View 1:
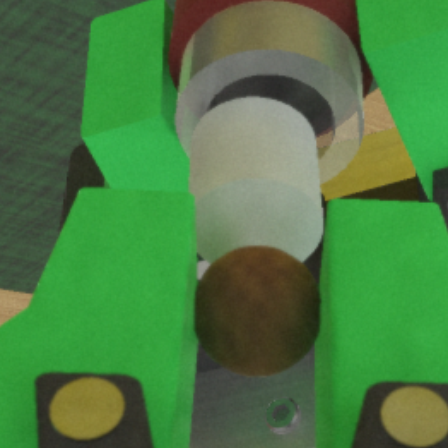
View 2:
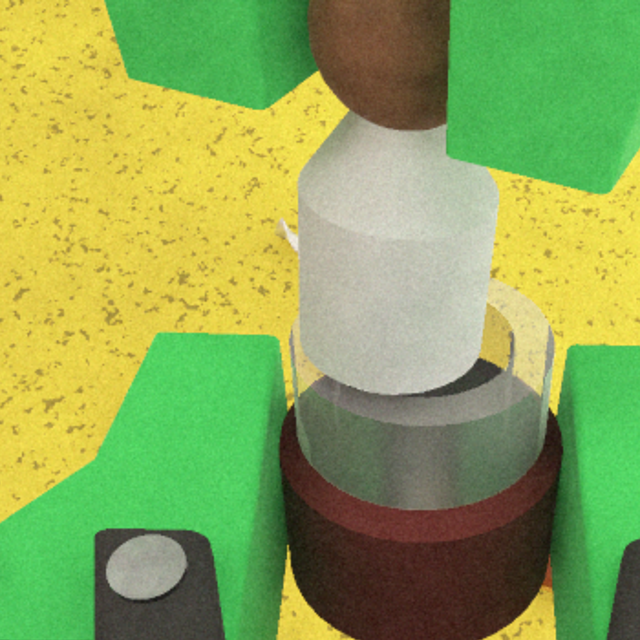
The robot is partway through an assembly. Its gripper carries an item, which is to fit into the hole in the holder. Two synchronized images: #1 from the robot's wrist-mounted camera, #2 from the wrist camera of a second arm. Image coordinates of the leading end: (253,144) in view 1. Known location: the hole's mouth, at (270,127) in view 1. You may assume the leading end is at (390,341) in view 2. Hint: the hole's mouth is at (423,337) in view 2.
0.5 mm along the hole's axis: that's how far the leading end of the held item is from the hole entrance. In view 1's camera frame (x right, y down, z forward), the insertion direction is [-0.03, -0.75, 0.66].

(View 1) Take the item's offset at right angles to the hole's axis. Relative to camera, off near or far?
Far
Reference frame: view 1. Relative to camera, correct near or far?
Near
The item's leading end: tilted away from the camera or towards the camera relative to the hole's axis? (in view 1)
away
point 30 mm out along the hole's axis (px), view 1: (262,371)
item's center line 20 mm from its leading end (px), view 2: (406,66)
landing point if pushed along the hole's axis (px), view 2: (391,347)
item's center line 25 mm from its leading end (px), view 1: (258,335)
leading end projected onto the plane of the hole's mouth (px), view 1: (254,141)
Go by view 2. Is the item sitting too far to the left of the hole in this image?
Yes
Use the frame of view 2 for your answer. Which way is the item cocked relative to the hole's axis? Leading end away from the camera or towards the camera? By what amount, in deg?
towards, 0.6°
